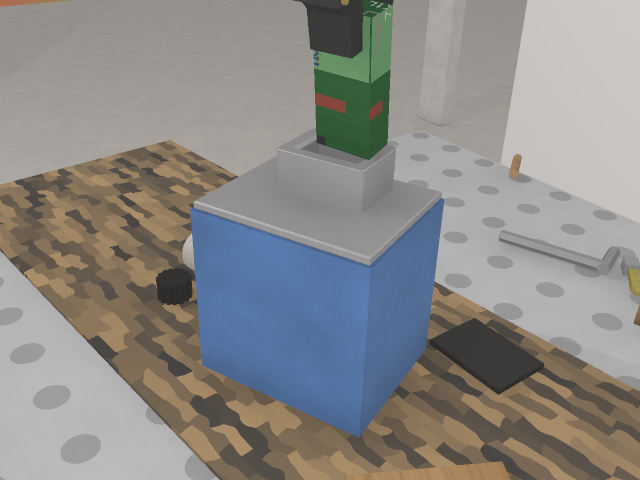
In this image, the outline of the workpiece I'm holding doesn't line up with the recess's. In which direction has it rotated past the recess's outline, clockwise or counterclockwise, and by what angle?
Clockwise, 3°.
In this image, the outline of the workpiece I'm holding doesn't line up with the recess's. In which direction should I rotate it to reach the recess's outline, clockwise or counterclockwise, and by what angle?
Counterclockwise, 3°.
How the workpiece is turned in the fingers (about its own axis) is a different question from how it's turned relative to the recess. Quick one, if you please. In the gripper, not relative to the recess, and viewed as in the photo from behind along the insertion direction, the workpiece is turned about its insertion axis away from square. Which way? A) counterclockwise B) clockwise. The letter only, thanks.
B
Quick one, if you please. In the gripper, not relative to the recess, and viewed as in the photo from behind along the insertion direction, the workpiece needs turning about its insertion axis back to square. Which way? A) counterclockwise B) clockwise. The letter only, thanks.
A
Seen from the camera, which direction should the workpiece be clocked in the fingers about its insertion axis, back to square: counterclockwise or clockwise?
counterclockwise
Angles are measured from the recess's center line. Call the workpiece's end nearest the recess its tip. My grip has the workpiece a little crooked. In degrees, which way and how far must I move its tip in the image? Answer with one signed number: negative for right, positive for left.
2°
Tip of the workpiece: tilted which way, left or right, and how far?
2° to the right
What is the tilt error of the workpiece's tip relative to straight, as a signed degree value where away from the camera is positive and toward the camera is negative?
+9°
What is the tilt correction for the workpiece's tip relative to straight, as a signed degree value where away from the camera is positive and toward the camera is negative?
-9°
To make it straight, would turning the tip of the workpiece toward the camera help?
Yes
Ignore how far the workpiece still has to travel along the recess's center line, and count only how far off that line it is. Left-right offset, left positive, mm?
-8.0 mm
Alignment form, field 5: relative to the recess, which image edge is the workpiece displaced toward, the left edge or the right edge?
Right edge
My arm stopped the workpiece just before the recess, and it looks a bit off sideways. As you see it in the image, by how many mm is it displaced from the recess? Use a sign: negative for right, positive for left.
-8.0 mm
